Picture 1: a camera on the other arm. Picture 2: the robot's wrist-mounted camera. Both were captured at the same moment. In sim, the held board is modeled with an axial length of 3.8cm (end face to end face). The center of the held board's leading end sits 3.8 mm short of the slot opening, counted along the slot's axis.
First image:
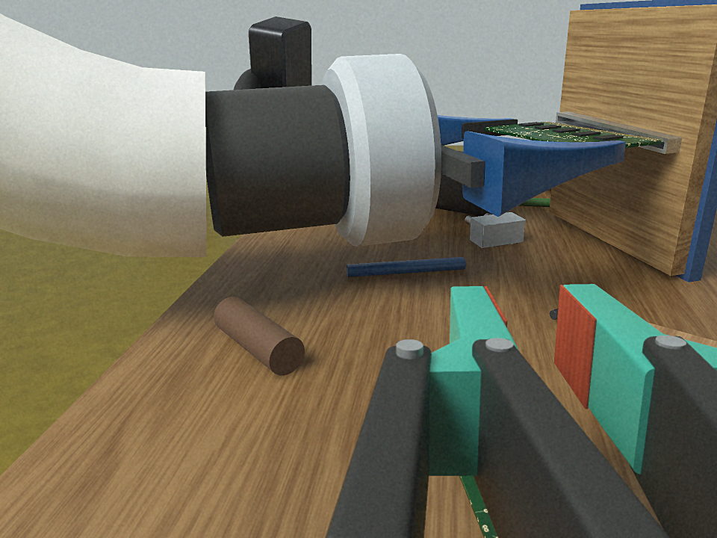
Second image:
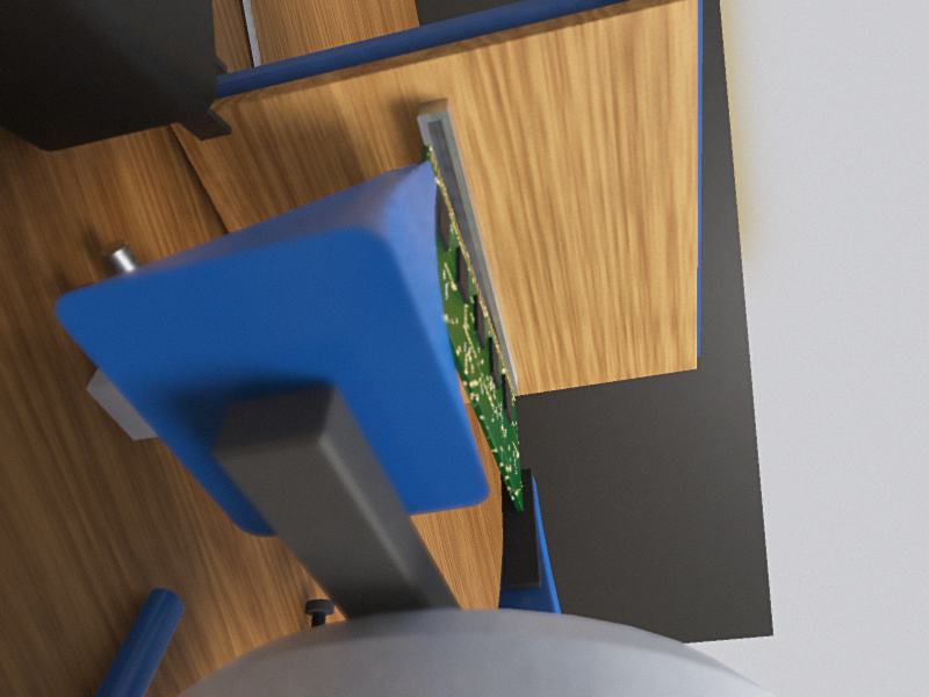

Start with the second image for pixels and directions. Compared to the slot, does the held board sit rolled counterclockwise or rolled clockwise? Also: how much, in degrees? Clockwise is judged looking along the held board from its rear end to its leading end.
Counterclockwise, 2°
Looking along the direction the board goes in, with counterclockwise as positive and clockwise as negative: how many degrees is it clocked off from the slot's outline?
2°
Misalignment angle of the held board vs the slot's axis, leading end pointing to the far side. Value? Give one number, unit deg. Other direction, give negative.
-5
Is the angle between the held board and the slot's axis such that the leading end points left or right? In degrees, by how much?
Left, 1°
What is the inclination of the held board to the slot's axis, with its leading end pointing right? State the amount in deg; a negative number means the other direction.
-1
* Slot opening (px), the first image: (604, 130)
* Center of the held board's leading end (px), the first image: (597, 131)
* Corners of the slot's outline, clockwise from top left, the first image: (558, 115), (663, 141), (662, 149), (557, 121)
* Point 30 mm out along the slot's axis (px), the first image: (549, 135)
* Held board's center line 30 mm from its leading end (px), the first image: (545, 136)
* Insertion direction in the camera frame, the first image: [0.97, -0.13, 0.22]
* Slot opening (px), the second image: (475, 278)
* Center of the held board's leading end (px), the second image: (476, 287)
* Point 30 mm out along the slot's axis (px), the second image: (475, 361)
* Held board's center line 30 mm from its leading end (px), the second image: (479, 383)
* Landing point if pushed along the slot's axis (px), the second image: (476, 278)
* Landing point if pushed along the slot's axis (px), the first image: (604, 130)
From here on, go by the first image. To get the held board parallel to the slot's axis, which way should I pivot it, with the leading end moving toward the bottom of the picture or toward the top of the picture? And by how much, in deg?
Down, 1°
